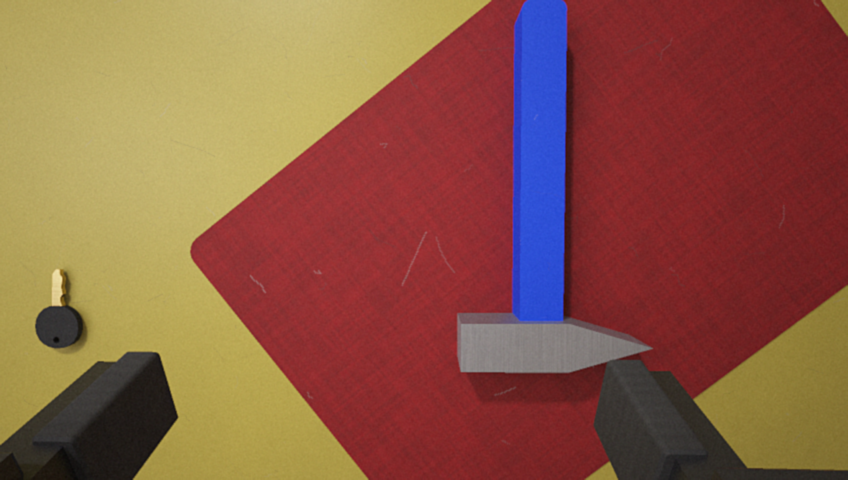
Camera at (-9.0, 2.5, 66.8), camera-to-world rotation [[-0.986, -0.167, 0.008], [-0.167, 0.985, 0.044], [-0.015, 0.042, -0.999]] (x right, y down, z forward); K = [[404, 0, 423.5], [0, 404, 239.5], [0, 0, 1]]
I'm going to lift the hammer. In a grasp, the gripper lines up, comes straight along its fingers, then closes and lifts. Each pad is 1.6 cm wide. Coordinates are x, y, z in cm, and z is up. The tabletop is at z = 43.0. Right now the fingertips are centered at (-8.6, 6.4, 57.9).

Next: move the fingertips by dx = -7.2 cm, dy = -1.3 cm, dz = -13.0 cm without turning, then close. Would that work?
Yes.

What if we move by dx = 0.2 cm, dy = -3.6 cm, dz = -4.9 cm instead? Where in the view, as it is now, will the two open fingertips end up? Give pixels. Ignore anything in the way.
(272, 224) and (553, 227)

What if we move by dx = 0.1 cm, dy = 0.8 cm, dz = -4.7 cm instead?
(254, 351) and (534, 356)
